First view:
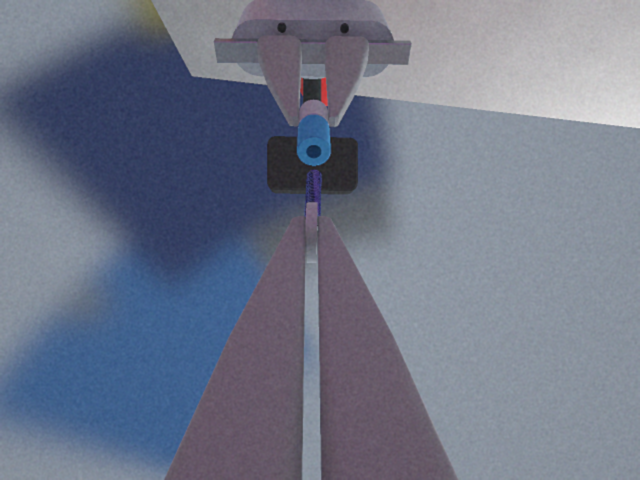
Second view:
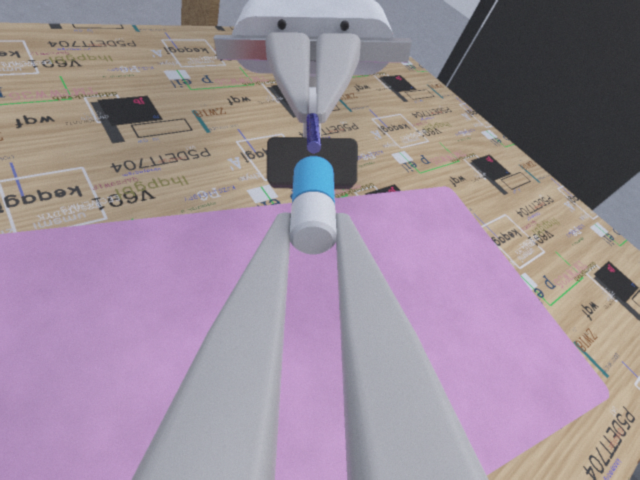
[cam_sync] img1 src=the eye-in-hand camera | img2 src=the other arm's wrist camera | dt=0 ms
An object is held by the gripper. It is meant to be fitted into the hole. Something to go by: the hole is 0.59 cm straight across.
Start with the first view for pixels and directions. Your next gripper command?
Shift the object 1.7 mm away from the camera. Then slide it straight in.
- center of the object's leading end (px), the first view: (314, 175)
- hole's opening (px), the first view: (313, 151)
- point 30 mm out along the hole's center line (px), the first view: (314, 202)
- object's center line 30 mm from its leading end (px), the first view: (311, 235)
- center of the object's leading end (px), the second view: (313, 147)
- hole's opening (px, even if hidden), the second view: (313, 172)
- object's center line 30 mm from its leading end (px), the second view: (312, 110)
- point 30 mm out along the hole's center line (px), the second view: (314, 126)
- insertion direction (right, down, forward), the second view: [0.01, 0.71, -0.71]
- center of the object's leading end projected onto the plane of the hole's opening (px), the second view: (313, 176)
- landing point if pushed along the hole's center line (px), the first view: (313, 147)
